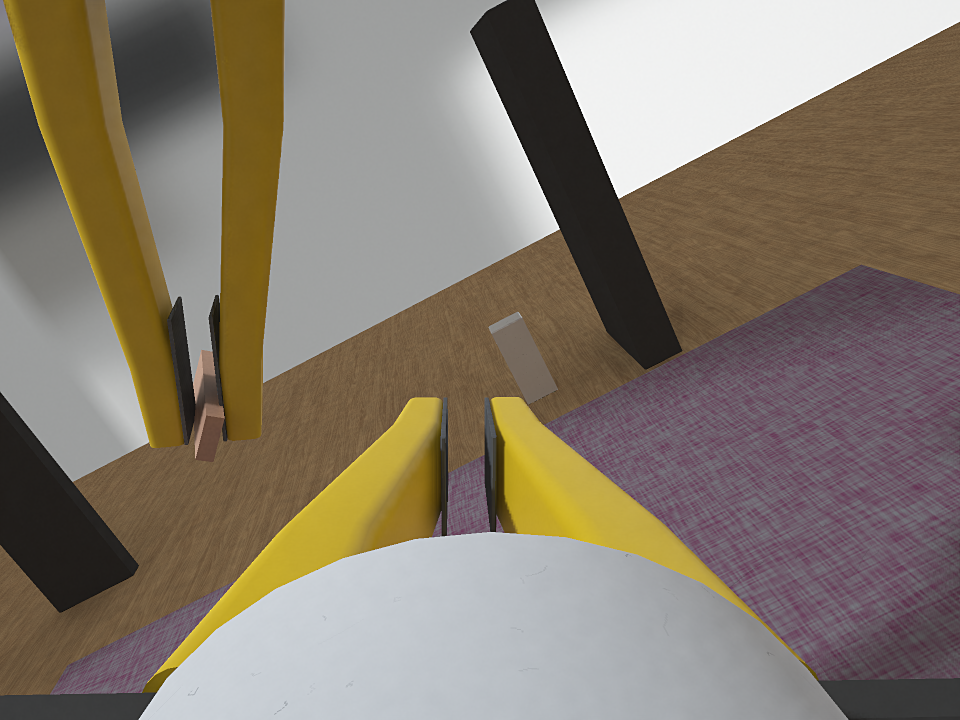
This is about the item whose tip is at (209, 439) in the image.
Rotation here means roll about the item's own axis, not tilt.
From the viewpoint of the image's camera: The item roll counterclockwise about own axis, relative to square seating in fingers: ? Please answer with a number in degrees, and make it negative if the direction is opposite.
-18
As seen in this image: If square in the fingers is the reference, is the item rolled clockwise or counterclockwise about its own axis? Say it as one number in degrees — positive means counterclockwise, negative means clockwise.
-18
